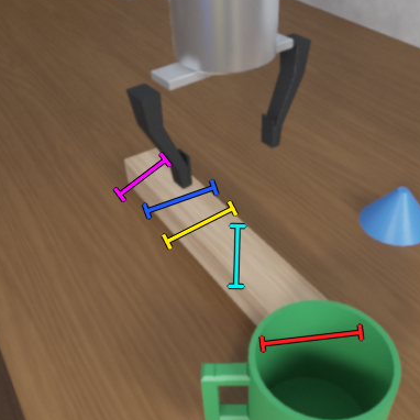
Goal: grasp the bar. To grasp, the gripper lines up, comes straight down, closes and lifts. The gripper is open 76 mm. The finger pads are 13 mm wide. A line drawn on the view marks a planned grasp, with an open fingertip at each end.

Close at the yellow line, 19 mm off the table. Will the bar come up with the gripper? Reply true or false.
true
